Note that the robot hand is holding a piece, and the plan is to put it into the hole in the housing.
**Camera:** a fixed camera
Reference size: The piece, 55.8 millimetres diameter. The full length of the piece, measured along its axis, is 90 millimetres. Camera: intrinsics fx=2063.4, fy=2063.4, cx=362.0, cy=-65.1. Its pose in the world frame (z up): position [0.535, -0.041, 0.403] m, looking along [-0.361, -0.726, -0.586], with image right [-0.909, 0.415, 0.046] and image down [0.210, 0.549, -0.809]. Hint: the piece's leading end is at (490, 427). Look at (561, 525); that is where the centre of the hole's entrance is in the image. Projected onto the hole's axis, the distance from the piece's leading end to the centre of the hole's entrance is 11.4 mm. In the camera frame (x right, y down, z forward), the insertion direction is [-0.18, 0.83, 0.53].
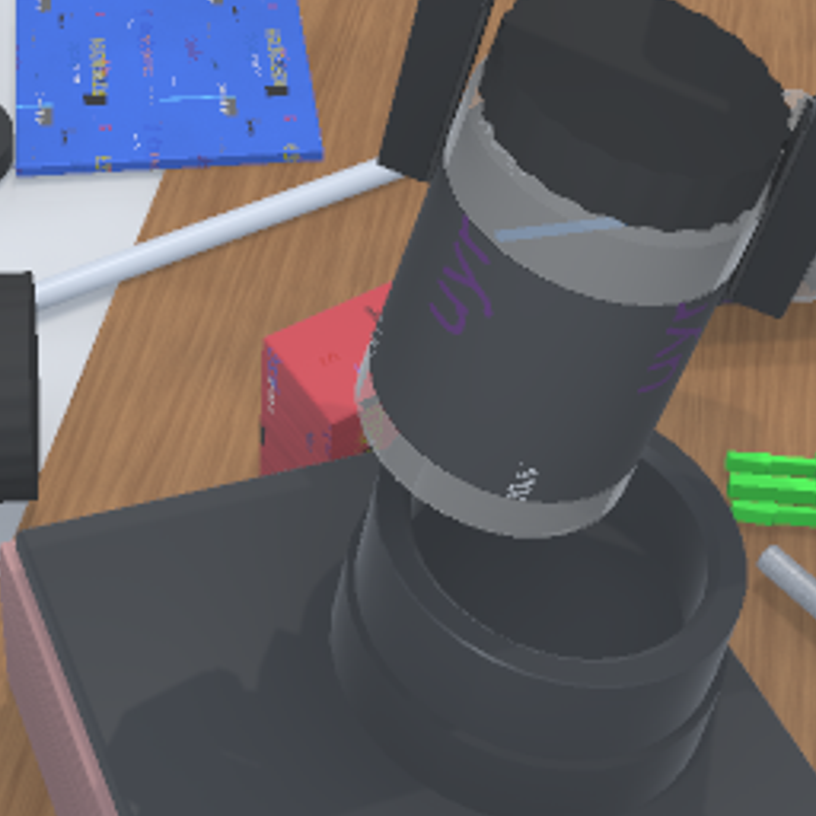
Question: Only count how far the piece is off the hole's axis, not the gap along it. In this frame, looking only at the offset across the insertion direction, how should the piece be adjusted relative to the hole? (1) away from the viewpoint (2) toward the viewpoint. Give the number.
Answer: 2
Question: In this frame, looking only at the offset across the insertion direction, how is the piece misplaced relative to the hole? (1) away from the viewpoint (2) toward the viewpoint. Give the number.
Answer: 1
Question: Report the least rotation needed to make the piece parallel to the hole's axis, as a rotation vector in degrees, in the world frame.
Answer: [3, 4, 0]
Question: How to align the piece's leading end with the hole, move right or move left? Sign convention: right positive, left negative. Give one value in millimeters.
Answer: 19
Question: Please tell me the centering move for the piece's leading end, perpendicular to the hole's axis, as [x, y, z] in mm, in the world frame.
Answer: [-9.2, 17.5, -1.4]
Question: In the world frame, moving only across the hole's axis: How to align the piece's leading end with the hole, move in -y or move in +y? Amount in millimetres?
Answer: +y, 18 mm
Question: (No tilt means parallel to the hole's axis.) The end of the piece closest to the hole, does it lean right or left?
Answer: It leans left.
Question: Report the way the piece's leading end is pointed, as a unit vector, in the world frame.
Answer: [0.21, -0.06, -0.98]
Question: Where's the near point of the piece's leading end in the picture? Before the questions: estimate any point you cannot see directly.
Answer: (458, 520)
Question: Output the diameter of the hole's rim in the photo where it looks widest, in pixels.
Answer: 309 px
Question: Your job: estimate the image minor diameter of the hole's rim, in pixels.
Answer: 223 px
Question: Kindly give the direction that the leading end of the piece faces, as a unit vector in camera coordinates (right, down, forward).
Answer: [-0.26, 0.80, 0.53]
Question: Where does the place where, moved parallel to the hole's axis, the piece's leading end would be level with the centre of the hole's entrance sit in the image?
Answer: (478, 468)
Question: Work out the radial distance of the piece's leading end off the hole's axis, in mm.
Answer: 20 mm
